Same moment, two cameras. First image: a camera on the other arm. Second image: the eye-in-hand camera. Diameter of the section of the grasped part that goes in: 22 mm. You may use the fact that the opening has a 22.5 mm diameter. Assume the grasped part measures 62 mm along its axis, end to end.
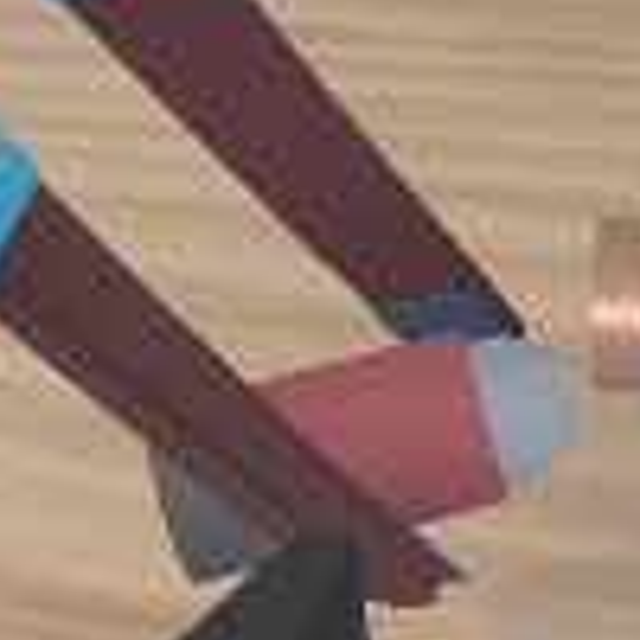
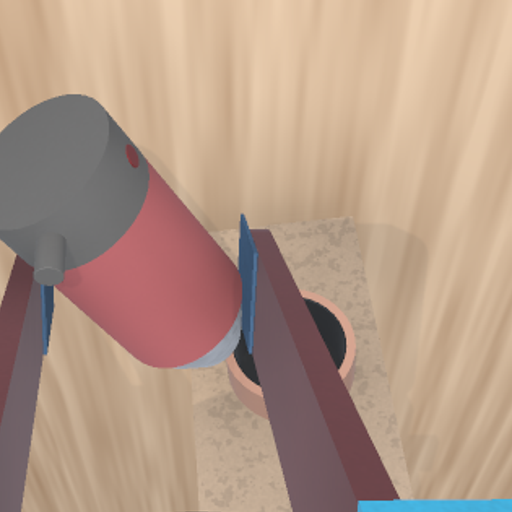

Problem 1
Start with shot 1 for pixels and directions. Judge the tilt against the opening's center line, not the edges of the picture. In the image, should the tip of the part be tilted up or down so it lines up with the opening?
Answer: down

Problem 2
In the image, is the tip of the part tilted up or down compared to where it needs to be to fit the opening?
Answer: up

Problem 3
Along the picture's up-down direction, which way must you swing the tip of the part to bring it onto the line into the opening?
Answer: Downward

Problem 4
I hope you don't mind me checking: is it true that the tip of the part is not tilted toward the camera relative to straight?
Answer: Yes

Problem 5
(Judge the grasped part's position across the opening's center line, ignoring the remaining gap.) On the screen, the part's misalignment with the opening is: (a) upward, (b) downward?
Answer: (b) downward

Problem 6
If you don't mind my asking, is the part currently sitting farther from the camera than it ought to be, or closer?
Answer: closer
